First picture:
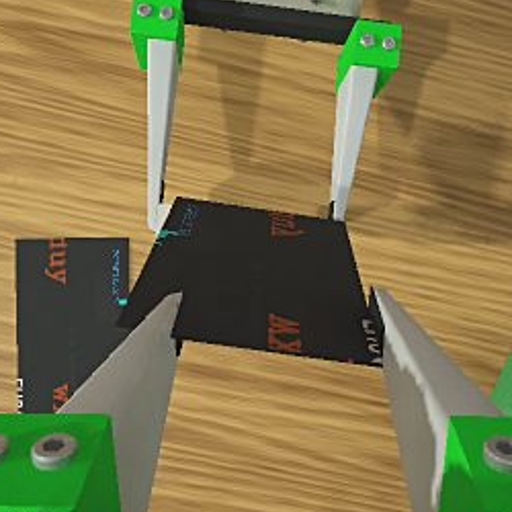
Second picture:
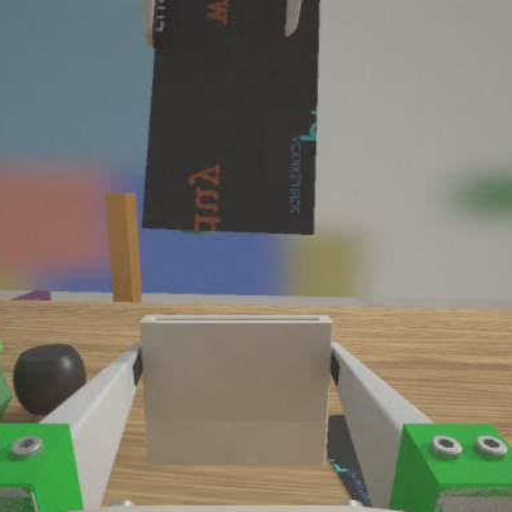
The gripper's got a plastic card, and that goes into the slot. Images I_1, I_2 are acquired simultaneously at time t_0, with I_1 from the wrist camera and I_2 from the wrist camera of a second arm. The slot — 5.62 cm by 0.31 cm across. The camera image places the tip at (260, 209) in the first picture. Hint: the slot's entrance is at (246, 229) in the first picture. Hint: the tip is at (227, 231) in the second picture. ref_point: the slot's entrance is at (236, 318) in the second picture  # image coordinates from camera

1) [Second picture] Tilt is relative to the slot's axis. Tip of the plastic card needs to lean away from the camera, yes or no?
Yes
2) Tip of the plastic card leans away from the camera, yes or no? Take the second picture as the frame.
No
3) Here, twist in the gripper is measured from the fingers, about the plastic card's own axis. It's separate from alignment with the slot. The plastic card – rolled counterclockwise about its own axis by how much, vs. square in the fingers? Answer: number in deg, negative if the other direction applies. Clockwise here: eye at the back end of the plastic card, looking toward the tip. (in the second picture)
-9
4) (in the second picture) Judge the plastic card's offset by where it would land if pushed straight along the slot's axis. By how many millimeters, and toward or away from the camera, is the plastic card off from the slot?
7 mm toward the camera.
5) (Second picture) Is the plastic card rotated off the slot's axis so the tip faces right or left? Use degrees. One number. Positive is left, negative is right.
3
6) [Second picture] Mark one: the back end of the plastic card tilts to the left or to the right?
right
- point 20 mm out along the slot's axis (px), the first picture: (248, 229)
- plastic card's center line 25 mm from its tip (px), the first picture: (258, 238)
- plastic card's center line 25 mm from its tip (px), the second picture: (231, 155)
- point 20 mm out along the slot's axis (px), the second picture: (236, 260)
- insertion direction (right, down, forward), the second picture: [0.00, 0.97, 0.23]
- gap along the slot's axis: 30 mm
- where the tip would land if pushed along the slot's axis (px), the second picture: (227, 323)
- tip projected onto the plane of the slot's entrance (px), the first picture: (255, 211)
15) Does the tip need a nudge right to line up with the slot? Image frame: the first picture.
no
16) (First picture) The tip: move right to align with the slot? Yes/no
no
